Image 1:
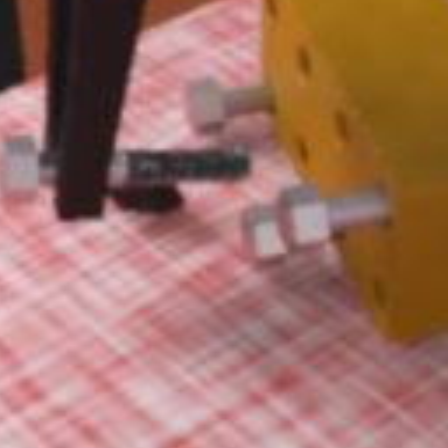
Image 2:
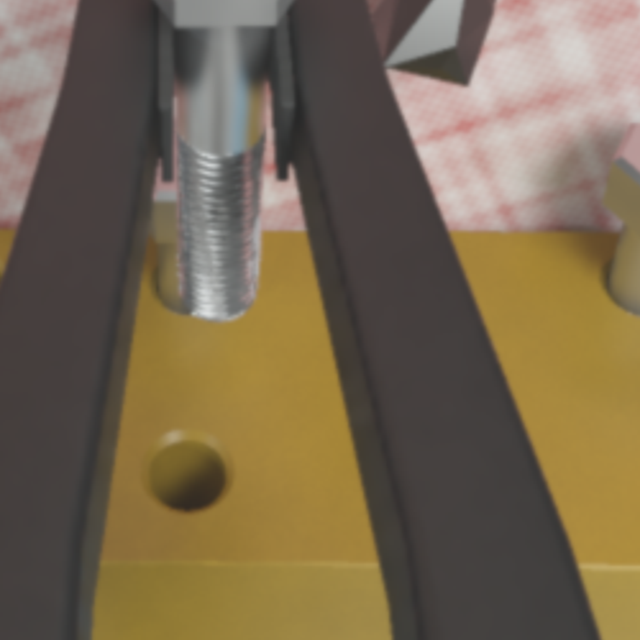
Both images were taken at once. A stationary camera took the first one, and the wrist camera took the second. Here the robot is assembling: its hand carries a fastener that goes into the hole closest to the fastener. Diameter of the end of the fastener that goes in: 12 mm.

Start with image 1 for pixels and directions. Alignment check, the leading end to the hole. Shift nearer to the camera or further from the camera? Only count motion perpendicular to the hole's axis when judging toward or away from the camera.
nearer
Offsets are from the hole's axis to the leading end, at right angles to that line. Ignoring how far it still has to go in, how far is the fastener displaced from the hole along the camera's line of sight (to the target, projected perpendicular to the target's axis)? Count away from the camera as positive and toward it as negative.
+10.2 mm
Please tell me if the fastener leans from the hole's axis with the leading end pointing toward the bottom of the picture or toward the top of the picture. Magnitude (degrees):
8° down
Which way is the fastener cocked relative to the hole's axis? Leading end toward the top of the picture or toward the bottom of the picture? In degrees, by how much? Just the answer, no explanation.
8° down
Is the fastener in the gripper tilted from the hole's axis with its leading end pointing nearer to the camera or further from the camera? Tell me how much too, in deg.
6° further
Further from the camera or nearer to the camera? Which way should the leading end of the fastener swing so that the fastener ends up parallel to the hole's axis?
nearer
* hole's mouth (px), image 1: (341,131)
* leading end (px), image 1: (246,164)
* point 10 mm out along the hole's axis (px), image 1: (312,136)
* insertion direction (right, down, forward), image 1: [0.96, -0.18, 0.21]
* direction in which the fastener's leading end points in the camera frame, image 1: [0.95, -0.04, 0.31]
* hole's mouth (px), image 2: (187,470)
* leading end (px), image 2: (218,288)
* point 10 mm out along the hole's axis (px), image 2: (186,432)
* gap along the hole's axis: 3.07 cm
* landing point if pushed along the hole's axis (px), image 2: (218,413)
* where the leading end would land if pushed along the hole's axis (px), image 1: (335,149)
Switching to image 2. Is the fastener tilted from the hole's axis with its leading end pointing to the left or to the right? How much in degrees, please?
0°
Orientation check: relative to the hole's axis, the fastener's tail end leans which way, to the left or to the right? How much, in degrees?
0°
